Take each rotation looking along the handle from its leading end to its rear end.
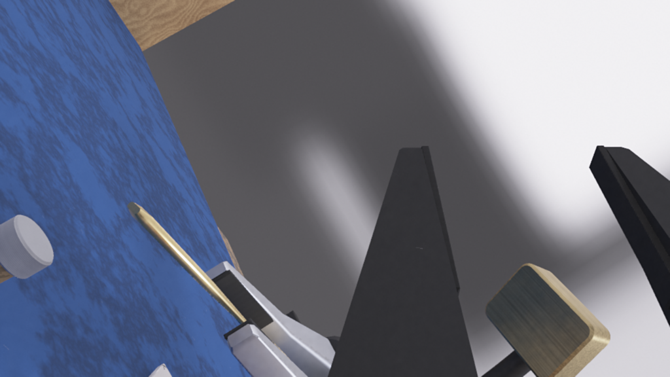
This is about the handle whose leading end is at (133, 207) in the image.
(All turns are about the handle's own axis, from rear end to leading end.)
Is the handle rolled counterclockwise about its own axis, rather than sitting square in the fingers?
Yes
